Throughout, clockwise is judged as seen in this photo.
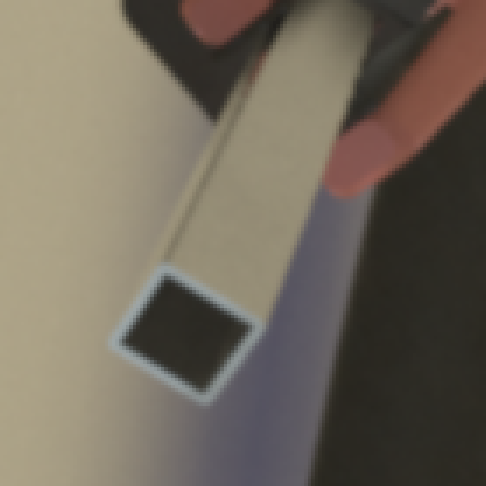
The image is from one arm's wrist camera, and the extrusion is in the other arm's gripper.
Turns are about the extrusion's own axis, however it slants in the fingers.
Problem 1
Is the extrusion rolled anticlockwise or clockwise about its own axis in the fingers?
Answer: Anticlockwise
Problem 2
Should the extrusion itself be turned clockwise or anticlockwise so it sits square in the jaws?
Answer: Clockwise
